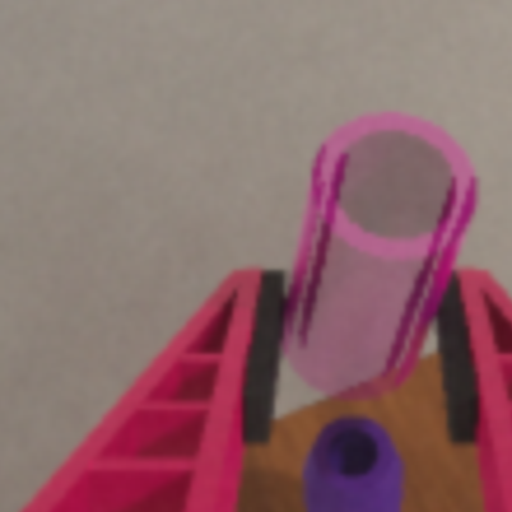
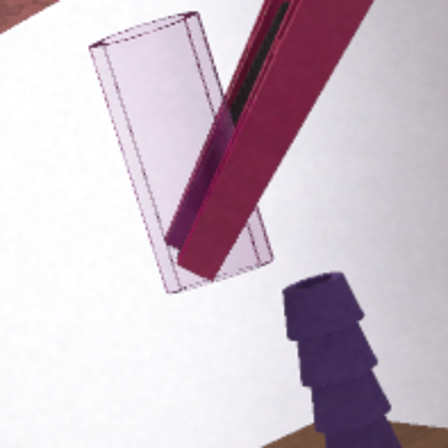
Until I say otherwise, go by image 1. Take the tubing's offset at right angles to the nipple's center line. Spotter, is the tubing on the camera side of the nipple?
No
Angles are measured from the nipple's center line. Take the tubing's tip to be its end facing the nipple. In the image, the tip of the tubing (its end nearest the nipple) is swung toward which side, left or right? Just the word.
left
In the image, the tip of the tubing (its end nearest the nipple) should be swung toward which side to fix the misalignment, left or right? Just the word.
right
